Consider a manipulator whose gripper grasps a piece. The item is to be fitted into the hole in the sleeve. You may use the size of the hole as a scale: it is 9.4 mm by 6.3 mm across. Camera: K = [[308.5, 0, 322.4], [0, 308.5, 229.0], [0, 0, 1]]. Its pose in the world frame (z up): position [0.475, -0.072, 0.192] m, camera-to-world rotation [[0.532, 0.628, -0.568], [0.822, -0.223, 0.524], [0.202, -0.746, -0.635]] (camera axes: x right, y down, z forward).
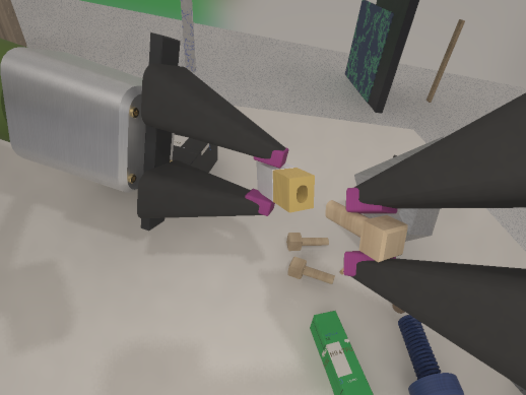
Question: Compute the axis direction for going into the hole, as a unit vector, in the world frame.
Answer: [-0.95, 0.00, -0.30]
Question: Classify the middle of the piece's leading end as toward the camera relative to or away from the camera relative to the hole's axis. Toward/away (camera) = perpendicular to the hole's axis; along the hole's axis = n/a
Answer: toward
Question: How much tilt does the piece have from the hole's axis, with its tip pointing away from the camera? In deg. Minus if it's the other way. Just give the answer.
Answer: 0
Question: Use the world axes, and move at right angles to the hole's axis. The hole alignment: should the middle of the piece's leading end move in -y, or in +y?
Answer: +y
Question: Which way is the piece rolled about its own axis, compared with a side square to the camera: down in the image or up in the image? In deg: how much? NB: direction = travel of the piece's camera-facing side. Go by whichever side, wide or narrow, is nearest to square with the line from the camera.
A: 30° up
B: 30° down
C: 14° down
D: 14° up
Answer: B
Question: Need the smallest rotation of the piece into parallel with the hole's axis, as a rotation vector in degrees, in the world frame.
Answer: [0, 0, 0]
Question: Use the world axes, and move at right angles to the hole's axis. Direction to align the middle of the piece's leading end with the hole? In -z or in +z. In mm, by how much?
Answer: -z, 2.5 mm
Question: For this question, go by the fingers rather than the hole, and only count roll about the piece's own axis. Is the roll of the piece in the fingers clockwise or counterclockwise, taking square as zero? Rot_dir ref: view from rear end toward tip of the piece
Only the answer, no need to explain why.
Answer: counterclockwise
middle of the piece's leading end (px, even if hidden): (330, 209)
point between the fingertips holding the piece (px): (354, 231)
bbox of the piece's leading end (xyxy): [325, 200, 334, 217]
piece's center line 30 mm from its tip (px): (380, 236)
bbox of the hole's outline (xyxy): [296, 185, 307, 203]
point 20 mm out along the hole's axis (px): (325, 207)
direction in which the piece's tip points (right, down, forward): [-0.57, -0.37, 0.74]
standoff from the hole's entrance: 28.4 mm
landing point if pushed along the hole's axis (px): (296, 190)
